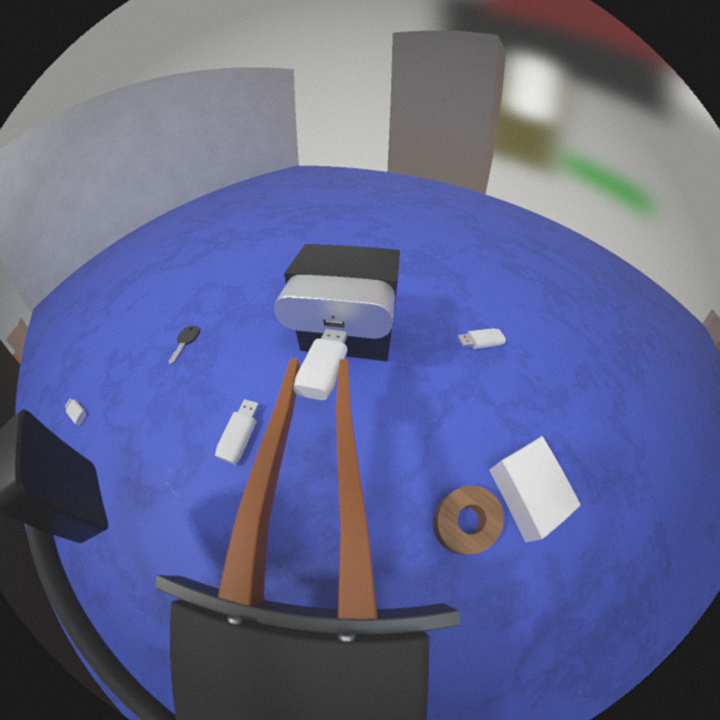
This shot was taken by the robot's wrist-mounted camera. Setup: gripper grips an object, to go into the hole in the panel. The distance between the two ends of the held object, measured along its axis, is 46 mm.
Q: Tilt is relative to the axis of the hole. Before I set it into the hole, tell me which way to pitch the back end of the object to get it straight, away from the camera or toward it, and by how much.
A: Away from the camera by 7°
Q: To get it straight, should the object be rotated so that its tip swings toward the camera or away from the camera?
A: Toward the camera
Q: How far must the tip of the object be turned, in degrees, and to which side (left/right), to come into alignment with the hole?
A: 5 degrees, left
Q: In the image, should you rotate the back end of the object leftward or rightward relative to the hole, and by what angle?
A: Rightward, 5°
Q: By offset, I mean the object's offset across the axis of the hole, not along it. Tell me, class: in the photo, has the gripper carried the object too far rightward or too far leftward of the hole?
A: It has carried it too far rightward.
